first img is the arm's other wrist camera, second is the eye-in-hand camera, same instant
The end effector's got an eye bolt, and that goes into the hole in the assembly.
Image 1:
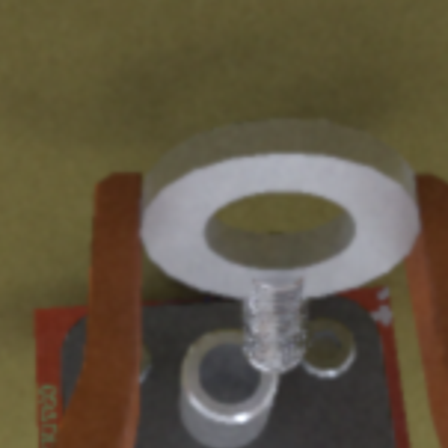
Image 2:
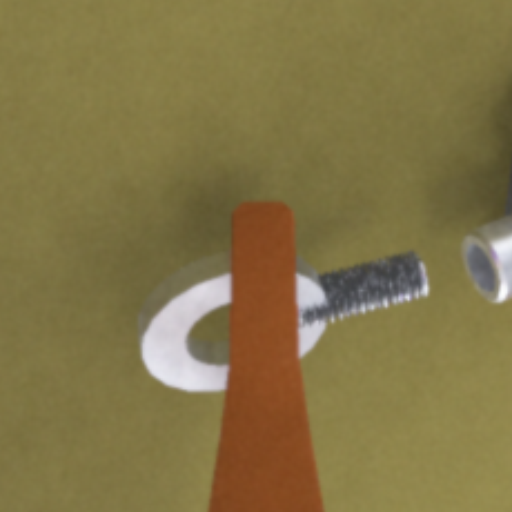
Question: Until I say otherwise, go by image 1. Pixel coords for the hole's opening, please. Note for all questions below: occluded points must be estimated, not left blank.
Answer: [229, 373]

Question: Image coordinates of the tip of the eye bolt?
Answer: [274, 345]

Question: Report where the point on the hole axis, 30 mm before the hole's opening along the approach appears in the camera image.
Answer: [252, 246]

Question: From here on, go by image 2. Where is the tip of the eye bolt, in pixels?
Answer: [419, 273]

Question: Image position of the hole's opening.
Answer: [480, 267]

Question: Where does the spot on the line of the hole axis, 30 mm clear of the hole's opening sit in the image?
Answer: [218, 373]

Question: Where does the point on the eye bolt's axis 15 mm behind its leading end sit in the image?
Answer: [276, 309]

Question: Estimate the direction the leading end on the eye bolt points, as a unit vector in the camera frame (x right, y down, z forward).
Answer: [0.96, -0.21, 0.16]

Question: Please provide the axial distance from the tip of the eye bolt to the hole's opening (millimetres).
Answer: 7.7

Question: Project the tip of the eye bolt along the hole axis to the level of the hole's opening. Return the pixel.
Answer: [484, 247]

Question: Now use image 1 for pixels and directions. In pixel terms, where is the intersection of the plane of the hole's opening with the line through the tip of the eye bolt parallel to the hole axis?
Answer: [267, 372]

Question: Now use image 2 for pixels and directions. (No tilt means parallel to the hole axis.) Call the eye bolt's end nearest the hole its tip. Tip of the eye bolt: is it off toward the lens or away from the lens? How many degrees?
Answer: Toward the lens, 8°

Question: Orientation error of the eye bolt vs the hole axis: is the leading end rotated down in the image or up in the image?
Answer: down

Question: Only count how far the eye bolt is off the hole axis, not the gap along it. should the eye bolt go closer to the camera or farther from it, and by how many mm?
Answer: farther from the camera, 2.5 mm

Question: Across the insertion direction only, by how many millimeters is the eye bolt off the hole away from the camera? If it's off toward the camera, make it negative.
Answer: -2.5 mm
